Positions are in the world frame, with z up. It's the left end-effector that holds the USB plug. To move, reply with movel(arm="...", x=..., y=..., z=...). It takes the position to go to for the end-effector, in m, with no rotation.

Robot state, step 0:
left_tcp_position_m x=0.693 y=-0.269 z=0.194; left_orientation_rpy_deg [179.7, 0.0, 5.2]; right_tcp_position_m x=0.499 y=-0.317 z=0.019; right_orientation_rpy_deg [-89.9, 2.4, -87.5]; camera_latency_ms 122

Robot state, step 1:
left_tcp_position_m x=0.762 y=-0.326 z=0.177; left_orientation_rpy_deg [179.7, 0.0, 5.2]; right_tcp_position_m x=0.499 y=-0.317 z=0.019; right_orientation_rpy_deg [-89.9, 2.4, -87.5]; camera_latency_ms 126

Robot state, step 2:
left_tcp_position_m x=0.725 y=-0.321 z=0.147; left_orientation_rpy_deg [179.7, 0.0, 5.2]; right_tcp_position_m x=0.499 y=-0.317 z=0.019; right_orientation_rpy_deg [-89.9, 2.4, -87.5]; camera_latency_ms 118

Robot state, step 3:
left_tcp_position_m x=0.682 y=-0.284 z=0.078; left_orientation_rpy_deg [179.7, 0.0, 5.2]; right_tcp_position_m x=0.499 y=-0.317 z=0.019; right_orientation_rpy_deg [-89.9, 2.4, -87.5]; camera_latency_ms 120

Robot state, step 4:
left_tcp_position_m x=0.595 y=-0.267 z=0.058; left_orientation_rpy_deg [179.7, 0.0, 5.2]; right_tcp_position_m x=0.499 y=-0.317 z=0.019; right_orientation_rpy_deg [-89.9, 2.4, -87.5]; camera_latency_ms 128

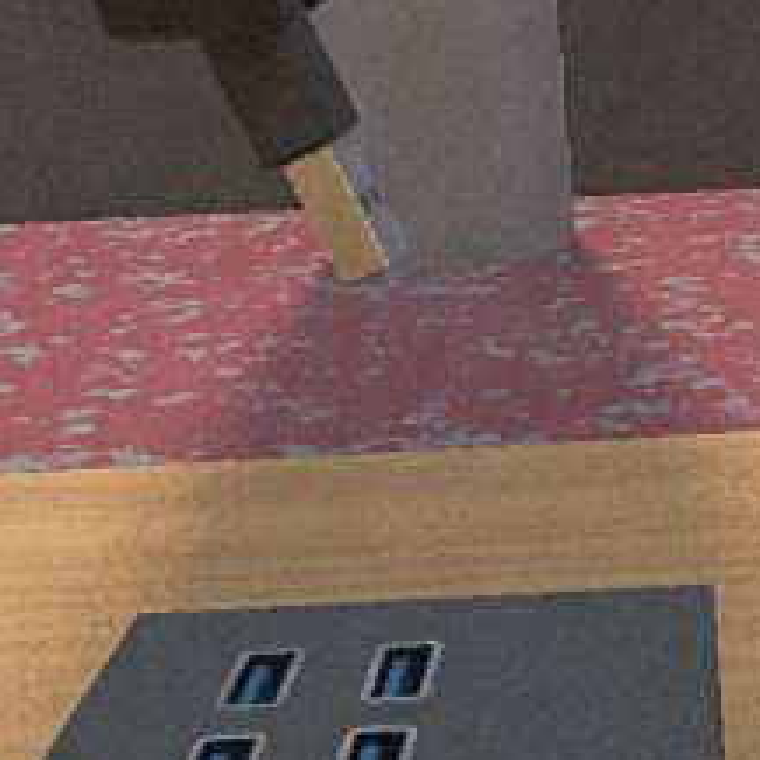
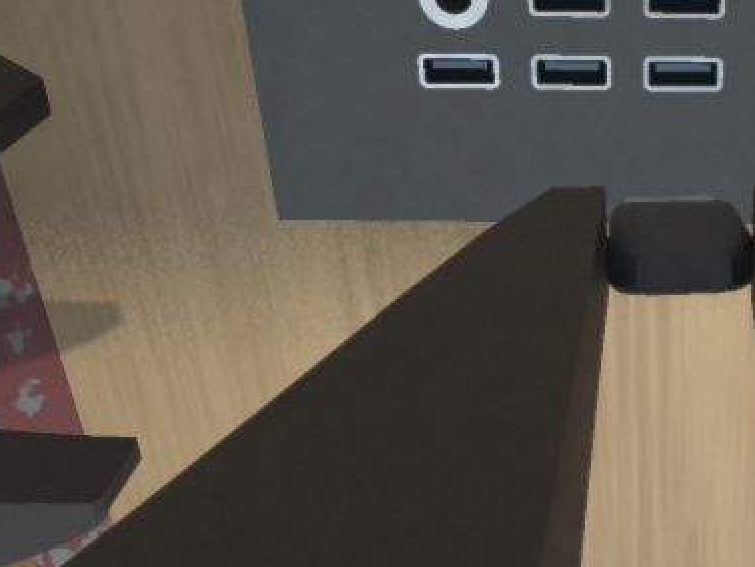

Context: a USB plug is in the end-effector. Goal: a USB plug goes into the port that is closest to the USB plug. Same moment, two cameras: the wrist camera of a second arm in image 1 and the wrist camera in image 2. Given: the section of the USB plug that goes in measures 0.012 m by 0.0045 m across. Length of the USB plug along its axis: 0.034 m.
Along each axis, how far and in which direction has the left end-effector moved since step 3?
x=-0.087 y=0.017 z=-0.020

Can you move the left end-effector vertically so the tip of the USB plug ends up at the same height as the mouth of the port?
movel(arm="left", x=0.595, y=-0.267, z=0.017)

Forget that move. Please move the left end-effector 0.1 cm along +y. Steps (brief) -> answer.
Now at x=0.595 y=-0.267 z=0.058
Move by x=0.000 y=0.001 z=0.000
x: 0.595 + 0.000 = 0.595
y: -0.267 + 0.001 = -0.266
z: 0.058 + 0.000 = 0.058
Answer: movel(arm="left", x=0.595, y=-0.266, z=0.058)
